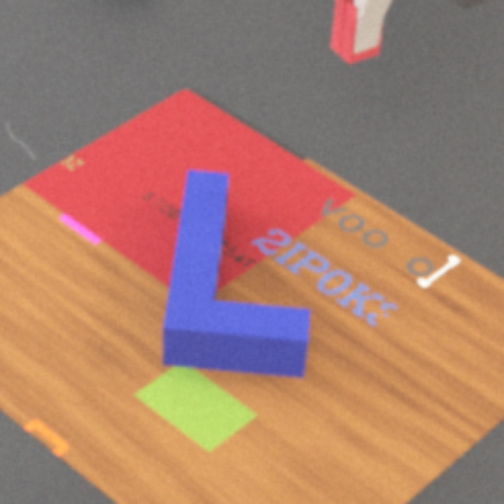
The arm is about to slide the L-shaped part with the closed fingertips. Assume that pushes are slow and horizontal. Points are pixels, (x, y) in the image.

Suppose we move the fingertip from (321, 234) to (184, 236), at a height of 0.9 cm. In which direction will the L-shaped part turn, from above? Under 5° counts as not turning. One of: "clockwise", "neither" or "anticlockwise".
anticlockwise
